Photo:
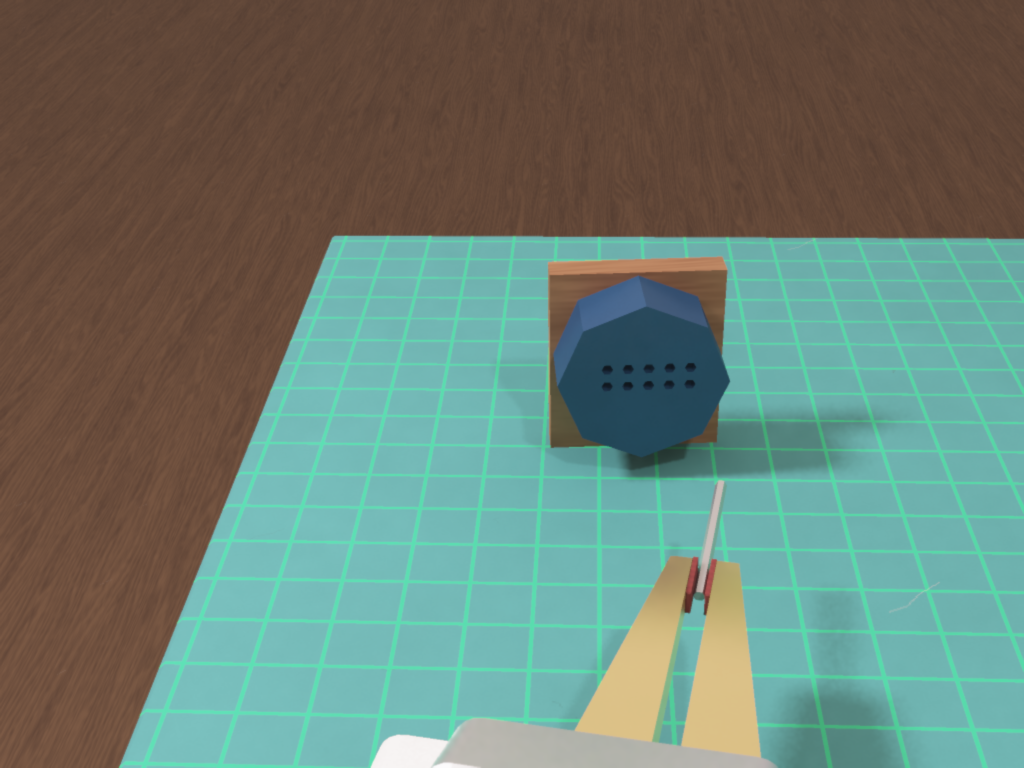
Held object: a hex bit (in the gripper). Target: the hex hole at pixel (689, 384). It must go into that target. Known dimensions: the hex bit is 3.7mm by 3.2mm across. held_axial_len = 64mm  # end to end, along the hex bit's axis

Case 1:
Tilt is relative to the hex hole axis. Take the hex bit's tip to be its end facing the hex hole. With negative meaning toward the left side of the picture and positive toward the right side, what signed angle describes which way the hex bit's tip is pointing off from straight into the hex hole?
+13°
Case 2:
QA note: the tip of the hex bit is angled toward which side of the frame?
Right
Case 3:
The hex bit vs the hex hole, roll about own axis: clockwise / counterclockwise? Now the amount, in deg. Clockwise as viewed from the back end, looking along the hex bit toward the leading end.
0°
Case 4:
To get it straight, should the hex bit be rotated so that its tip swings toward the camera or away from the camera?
Toward the camera
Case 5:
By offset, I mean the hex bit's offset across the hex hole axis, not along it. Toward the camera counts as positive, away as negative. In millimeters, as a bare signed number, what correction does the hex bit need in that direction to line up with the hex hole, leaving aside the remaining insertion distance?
-2.6
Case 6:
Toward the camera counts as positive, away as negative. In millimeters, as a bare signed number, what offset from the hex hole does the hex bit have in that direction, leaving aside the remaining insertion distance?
2.6
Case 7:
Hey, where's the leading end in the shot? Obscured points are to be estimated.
(721, 484)
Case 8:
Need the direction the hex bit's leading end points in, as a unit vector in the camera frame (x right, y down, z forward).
[0.23, -0.43, 0.87]
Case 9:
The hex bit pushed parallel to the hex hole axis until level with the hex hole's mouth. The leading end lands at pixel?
(690, 377)
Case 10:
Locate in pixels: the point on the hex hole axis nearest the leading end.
(720, 491)
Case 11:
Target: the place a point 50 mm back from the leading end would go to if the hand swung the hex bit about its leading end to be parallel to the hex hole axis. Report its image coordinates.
(748, 580)
